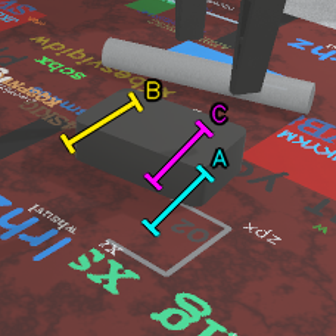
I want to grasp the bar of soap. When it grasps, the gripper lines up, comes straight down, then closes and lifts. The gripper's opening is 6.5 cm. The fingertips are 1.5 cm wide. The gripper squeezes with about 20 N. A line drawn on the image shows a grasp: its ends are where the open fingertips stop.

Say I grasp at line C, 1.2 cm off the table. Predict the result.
It's held firmly, and lifts cleanly.
